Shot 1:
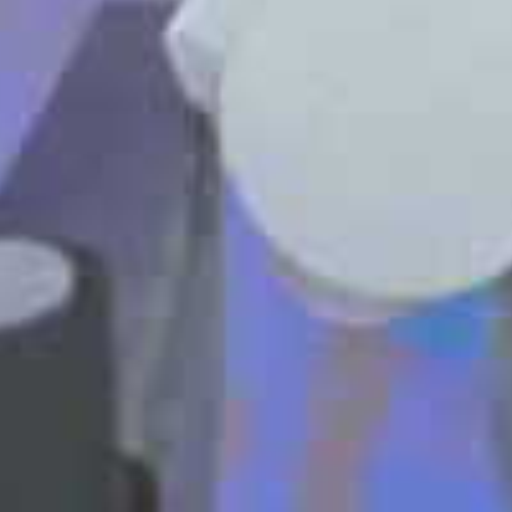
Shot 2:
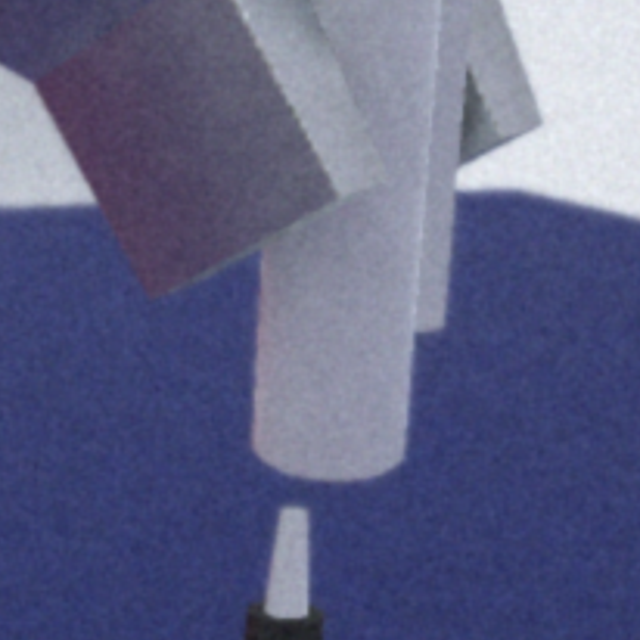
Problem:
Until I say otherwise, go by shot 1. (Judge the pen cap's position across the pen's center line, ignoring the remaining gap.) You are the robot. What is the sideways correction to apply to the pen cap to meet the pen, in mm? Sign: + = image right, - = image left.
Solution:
+3.2 mm
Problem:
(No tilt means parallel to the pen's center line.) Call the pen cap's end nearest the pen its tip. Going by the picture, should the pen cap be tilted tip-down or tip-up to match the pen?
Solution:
tip-up
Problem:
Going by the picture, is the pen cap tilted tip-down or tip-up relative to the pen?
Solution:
tip-down
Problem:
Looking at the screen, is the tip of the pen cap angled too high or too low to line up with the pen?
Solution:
Too low
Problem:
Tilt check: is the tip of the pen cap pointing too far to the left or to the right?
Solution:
left
